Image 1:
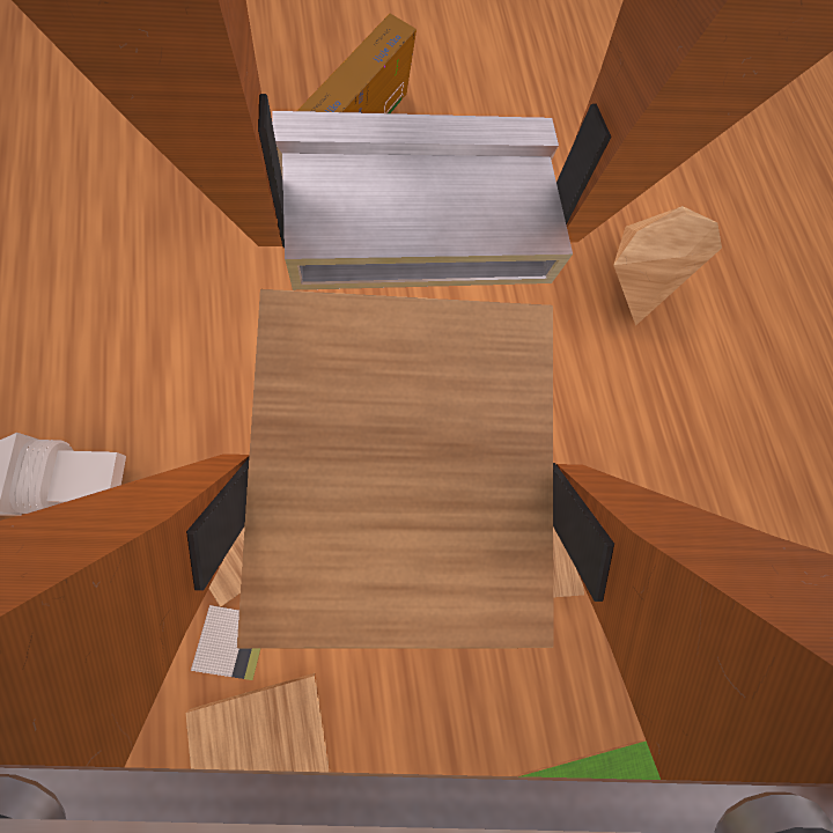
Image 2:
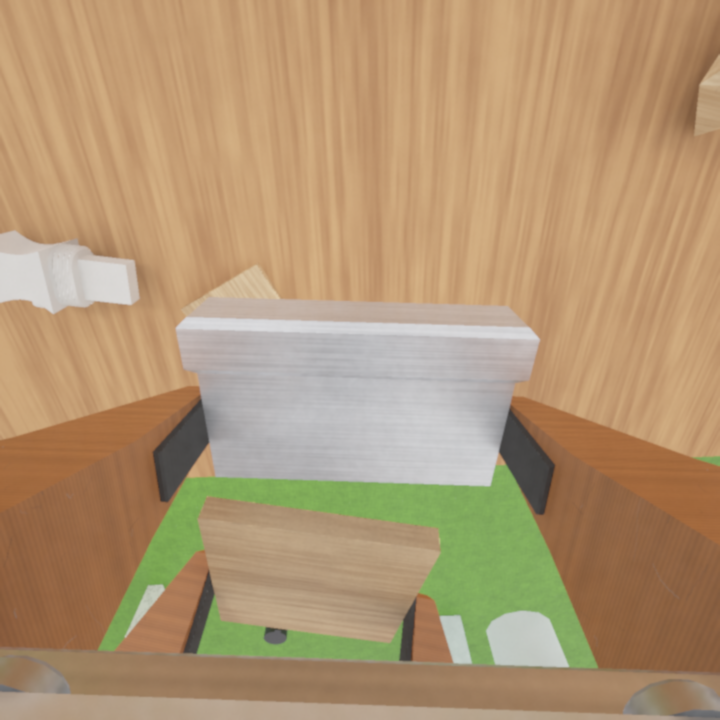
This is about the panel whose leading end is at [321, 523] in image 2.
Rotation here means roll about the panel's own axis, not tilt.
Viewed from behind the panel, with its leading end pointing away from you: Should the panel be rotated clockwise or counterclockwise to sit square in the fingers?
counterclockwise

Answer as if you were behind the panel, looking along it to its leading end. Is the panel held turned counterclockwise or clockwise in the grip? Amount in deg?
4° clockwise

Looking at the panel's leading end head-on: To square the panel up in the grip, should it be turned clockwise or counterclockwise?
clockwise

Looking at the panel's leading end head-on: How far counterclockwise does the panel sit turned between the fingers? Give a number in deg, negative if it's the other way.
4
